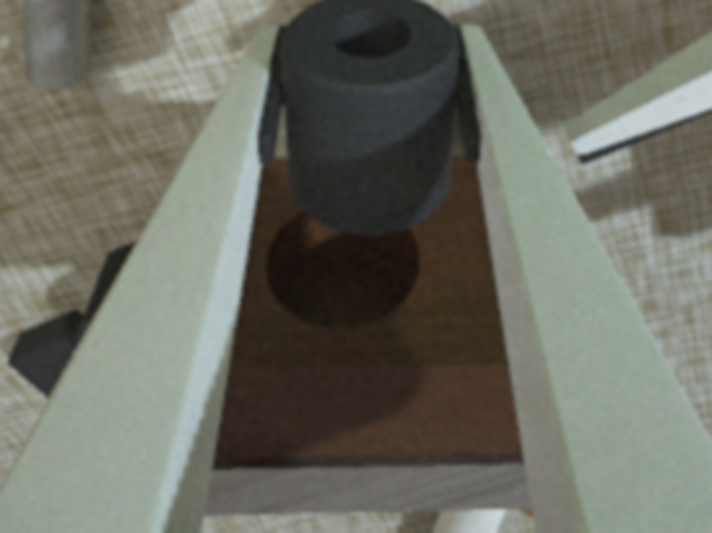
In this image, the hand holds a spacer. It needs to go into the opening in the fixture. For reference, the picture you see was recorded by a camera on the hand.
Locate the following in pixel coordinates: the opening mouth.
[343, 258]

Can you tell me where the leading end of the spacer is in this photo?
[369, 170]

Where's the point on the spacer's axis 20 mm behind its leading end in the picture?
[369, 47]

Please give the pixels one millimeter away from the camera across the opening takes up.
5.0

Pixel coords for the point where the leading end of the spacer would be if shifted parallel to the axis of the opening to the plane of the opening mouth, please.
[369, 320]

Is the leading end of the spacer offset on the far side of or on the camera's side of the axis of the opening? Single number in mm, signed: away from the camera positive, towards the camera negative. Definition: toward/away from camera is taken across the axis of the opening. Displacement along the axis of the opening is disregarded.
-11

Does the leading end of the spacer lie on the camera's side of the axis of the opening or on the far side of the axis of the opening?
Camera's side

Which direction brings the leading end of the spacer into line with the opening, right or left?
Left

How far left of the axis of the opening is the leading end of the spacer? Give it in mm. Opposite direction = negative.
-4
